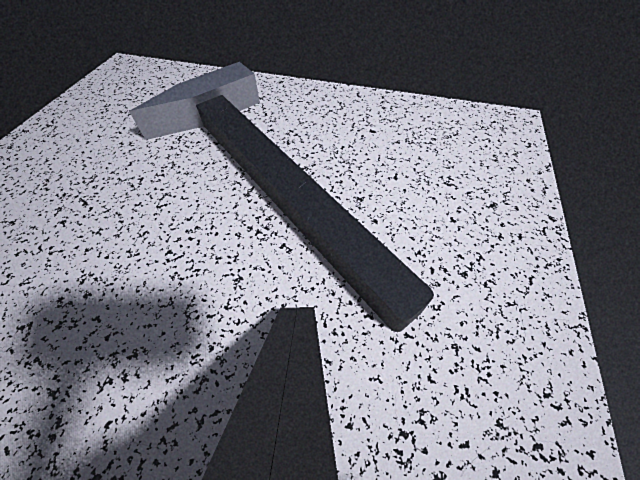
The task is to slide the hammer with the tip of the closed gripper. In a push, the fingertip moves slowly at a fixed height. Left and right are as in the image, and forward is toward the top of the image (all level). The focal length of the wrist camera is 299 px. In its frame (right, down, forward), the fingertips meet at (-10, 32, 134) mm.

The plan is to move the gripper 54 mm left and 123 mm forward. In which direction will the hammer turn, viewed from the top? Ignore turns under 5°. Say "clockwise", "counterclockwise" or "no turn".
counterclockwise

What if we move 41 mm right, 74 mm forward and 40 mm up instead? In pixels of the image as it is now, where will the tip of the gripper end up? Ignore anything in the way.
(384, 129)

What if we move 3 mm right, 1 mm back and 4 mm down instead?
(304, 316)

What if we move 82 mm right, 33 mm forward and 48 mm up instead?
(513, 179)
